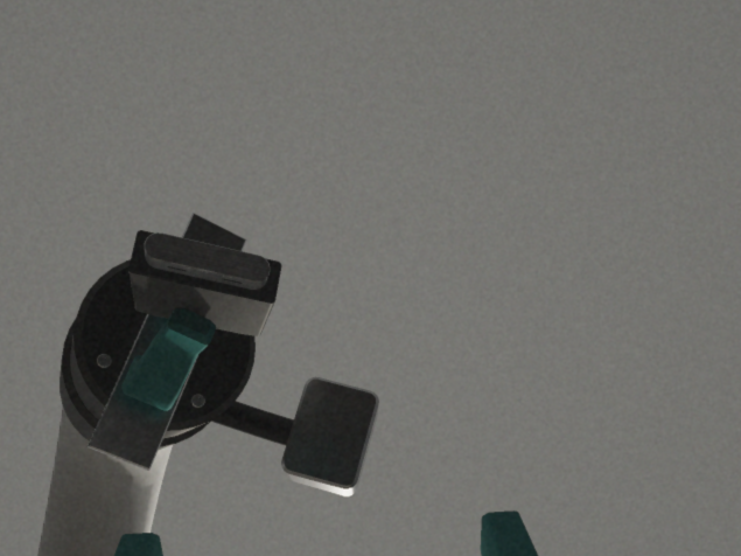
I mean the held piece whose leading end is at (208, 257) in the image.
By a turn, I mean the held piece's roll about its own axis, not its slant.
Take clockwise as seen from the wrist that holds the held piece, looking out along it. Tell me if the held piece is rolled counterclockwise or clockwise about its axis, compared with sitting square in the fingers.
clockwise
